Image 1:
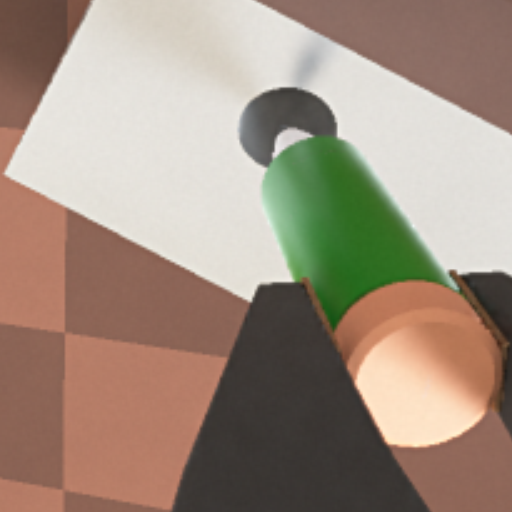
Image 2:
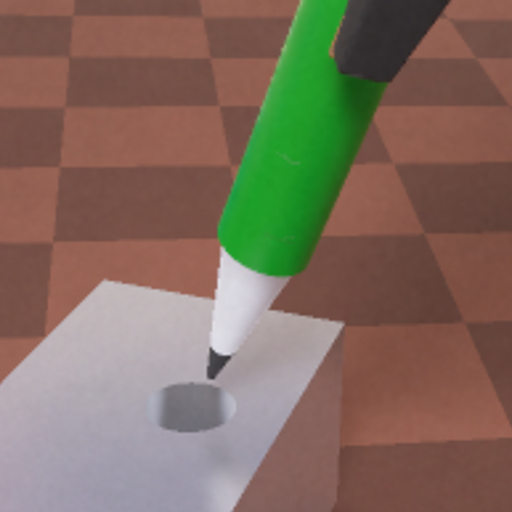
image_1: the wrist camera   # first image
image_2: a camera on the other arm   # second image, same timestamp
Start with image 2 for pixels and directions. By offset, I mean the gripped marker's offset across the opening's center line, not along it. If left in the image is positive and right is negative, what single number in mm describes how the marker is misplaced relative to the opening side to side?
-3.7 mm

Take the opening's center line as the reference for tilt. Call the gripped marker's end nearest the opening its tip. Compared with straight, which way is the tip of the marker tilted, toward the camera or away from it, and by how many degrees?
Away from the camera, 14°

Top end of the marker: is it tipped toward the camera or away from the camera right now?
toward

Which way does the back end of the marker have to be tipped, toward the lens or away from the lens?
Away from the lens

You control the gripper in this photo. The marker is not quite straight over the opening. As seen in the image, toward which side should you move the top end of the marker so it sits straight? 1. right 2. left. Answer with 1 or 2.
2

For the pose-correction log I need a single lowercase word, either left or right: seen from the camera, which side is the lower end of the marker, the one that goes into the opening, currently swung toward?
left
